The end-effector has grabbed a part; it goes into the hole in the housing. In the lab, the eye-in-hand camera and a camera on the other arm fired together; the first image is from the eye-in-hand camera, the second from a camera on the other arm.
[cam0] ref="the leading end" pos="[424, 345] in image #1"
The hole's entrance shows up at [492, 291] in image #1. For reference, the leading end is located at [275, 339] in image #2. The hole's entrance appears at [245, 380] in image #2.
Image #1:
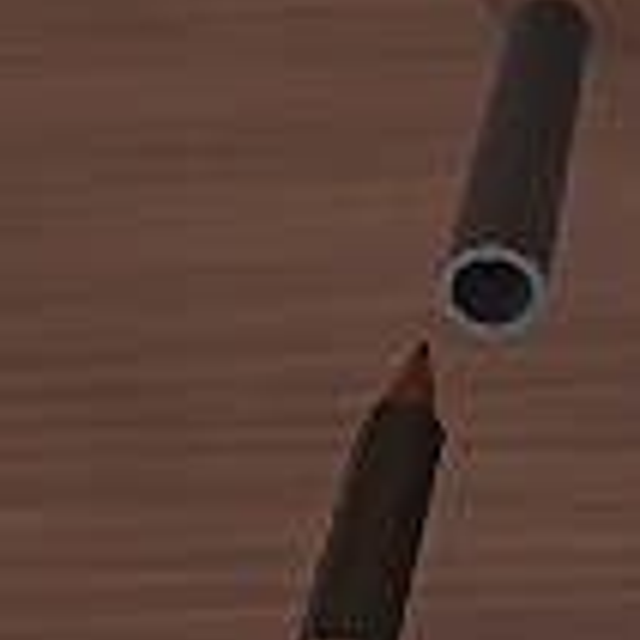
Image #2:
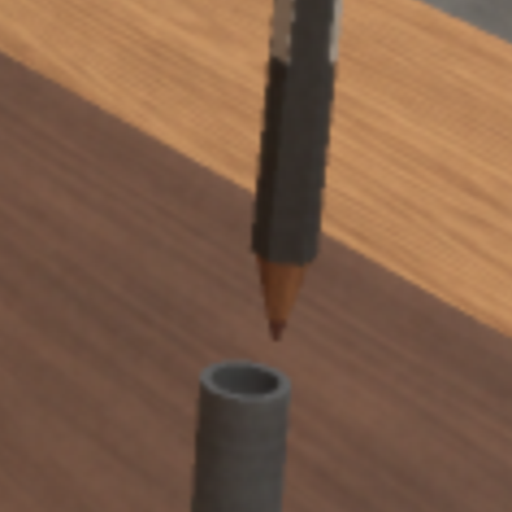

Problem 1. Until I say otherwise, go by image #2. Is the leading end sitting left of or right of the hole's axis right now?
Right
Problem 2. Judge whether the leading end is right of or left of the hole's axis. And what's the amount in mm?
Right, 3.8 mm
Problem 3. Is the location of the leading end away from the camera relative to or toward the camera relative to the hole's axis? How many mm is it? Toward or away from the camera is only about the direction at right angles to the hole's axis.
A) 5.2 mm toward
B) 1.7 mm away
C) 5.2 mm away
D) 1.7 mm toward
A
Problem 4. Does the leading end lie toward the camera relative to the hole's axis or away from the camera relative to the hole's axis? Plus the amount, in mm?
Toward, 5.2 mm
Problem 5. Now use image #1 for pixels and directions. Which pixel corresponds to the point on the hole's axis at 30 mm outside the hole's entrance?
[449, 486]
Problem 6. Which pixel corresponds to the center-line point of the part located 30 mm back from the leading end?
[366, 567]
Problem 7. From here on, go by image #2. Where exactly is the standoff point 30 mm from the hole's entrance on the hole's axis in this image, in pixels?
[259, 182]
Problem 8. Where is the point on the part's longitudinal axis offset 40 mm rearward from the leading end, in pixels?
[302, 65]
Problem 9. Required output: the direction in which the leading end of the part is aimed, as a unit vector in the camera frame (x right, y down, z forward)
[-0.06, 0.98, 0.21]
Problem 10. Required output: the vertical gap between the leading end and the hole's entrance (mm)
9.0 mm
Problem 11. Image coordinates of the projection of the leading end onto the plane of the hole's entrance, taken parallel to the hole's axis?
[271, 399]
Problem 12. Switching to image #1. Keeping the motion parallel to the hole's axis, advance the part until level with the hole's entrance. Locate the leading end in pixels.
[438, 293]
